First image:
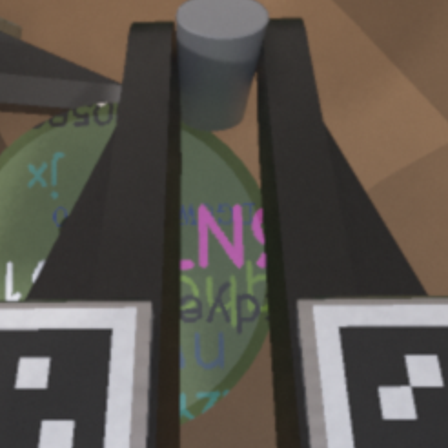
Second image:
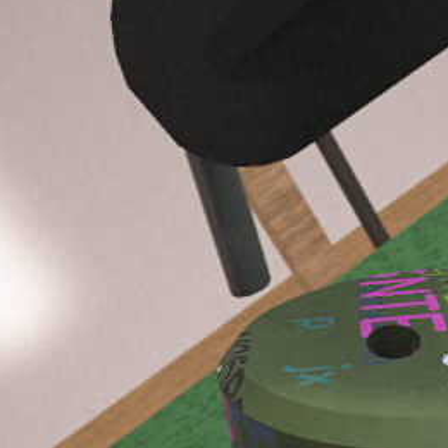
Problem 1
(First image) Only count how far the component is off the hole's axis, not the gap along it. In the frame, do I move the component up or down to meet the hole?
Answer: down
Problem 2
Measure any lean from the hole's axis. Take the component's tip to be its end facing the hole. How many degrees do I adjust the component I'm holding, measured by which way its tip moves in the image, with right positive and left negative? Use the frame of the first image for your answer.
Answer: 3°
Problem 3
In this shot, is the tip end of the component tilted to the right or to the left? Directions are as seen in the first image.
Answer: It's tilted to the left.
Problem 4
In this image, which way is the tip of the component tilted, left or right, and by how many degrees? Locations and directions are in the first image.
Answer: Left, 3 degrees
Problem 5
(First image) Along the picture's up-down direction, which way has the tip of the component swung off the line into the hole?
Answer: Downward
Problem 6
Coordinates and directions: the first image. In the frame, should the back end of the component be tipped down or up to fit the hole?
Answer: down
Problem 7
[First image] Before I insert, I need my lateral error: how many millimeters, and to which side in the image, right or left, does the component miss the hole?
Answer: 16 mm, right
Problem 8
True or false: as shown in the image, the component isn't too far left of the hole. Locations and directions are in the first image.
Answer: True
